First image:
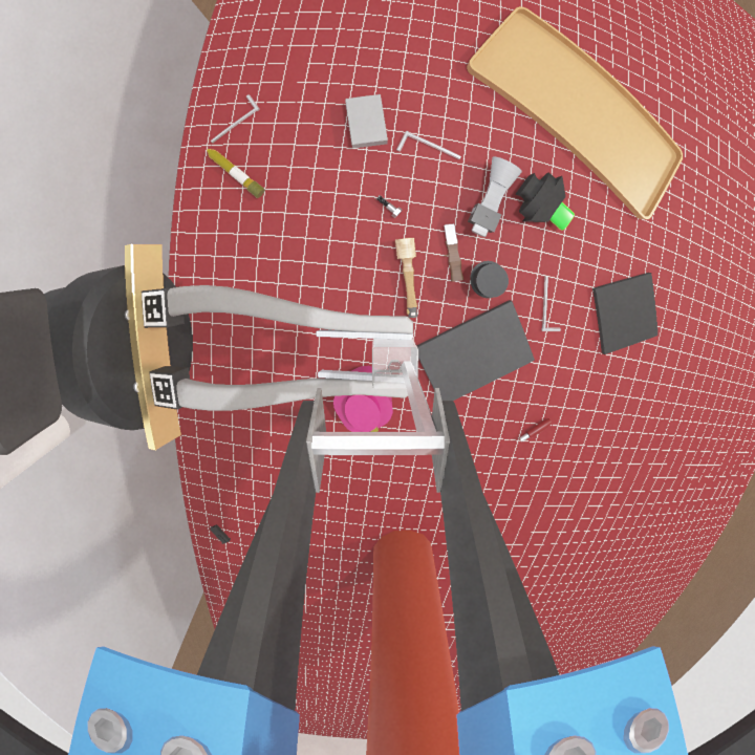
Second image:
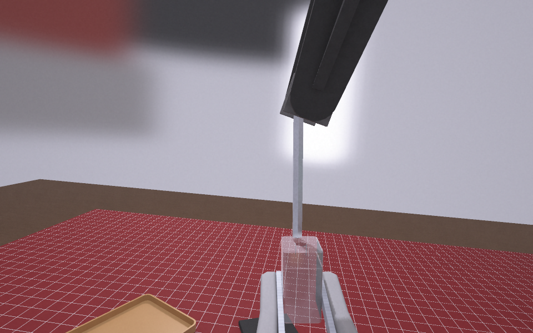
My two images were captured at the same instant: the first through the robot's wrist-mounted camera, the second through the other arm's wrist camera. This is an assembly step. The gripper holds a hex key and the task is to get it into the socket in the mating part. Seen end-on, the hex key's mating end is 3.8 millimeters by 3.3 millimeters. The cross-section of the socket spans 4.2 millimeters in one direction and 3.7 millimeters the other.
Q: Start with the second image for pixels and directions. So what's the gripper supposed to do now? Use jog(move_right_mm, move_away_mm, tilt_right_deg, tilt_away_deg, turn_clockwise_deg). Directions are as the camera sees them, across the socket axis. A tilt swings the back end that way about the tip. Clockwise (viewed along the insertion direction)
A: jog(1.4, -3.3, 0, 0, 0)

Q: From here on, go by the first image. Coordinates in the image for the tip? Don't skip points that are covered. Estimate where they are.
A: (406, 366)

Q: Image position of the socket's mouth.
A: (395, 368)

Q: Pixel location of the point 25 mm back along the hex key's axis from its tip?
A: (414, 390)

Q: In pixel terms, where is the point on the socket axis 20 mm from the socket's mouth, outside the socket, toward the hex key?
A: (398, 387)

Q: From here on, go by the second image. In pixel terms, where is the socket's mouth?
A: (301, 243)

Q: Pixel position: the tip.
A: (297, 236)

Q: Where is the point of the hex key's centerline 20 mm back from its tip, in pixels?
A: (297, 181)

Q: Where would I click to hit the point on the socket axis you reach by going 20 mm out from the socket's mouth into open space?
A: (302, 186)

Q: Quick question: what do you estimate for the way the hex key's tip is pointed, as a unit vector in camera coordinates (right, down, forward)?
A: [0.00, 0.99, 0.14]

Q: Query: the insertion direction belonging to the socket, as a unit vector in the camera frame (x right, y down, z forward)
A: [0.00, 0.99, 0.14]

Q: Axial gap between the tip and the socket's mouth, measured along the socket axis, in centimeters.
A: 0.10 cm

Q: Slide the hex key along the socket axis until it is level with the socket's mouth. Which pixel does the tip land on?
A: (297, 239)

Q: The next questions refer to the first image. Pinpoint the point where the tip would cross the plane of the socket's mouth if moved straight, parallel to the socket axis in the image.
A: (406, 365)
